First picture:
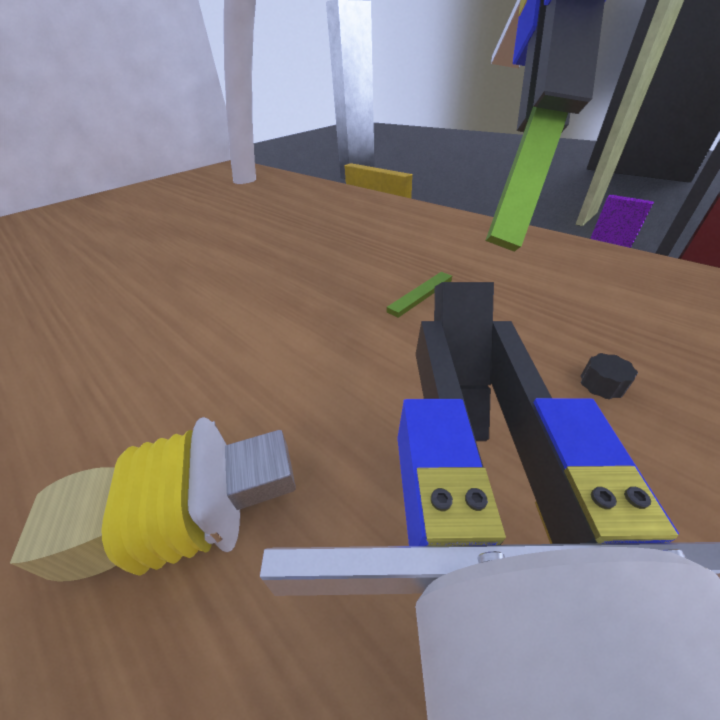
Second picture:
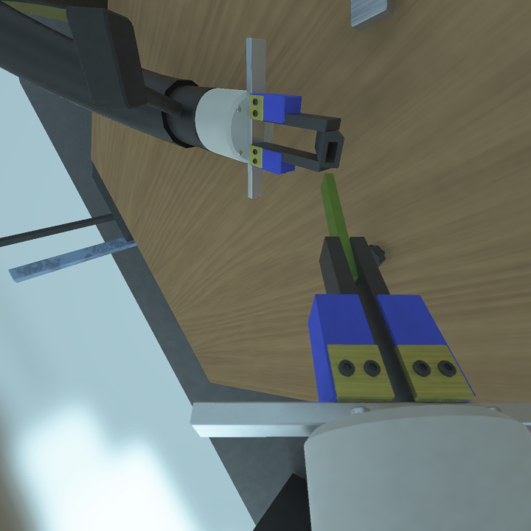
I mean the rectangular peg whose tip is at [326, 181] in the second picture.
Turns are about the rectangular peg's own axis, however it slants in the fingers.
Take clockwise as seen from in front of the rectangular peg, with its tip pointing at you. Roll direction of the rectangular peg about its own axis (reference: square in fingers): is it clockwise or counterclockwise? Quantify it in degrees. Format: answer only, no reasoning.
counterclockwise, 0.1°
